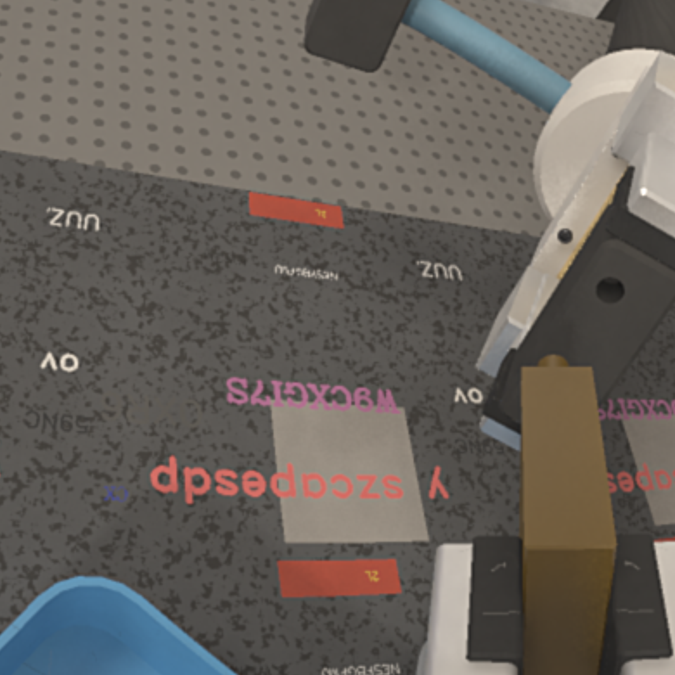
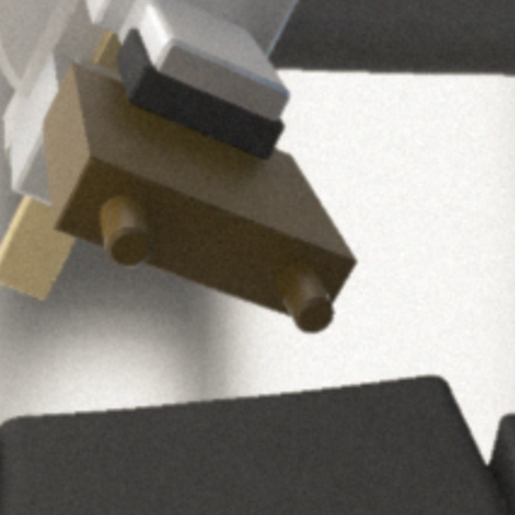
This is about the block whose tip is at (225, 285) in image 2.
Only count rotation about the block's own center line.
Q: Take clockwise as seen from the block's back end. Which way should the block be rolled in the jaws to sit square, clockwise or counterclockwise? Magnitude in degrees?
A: 0°
